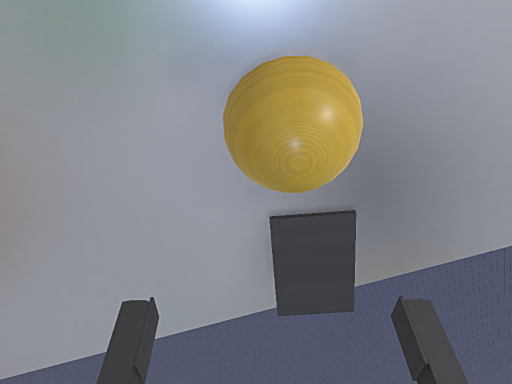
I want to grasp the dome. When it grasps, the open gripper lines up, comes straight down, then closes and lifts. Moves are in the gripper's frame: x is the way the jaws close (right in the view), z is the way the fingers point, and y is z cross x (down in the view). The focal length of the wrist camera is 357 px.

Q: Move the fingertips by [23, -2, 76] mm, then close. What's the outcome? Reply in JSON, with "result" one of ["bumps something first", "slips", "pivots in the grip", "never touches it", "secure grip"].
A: {"result": "slips"}

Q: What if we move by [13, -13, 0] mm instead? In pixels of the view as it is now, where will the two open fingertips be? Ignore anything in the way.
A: [189, 283] and [442, 282]

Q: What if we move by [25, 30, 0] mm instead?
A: [231, 349] and [436, 347]

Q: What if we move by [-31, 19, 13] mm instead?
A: [93, 306] and [297, 305]

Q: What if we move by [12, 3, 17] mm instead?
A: [198, 272] and [410, 271]

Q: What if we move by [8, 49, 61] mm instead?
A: [206, 261] and [352, 260]

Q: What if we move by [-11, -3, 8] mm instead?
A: [129, 283] and [360, 282]
